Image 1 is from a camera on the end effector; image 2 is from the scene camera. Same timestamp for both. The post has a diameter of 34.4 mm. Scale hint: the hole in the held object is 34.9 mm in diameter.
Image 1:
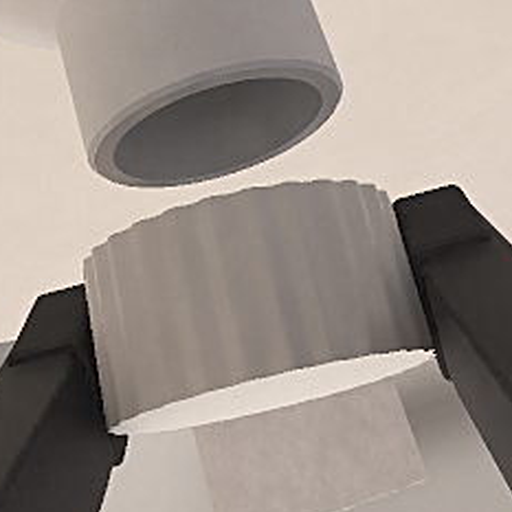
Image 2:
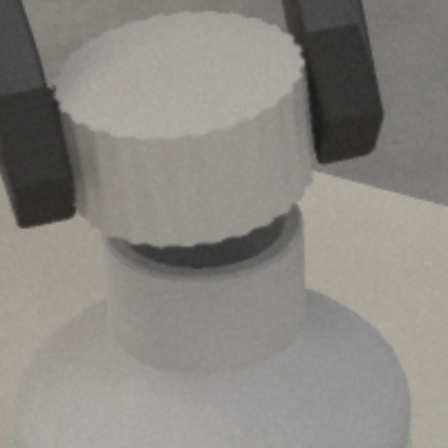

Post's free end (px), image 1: x=219, y=133
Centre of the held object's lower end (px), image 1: x=238, y=239
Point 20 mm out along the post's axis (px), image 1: x=265, y=278
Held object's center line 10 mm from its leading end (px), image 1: x=256, y=314
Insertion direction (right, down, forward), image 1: [-0.29, -0.88, 0.39]
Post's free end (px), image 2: x=202, y=221
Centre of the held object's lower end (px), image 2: x=192, y=176
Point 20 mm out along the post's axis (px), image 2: x=197, y=119
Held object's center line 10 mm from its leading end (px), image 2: x=185, y=124
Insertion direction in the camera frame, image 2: [0.03, 0.87, 0.48]
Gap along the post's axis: 12.7 mm
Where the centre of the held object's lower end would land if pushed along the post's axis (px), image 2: x=195, y=240
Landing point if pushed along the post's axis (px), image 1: x=211, y=152
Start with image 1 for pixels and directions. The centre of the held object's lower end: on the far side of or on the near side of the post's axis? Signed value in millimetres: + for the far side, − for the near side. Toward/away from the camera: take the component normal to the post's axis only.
5.7
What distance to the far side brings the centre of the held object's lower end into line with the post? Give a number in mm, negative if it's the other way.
-5.7
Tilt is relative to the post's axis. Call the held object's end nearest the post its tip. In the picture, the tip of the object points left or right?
right
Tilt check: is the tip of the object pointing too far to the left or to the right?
right
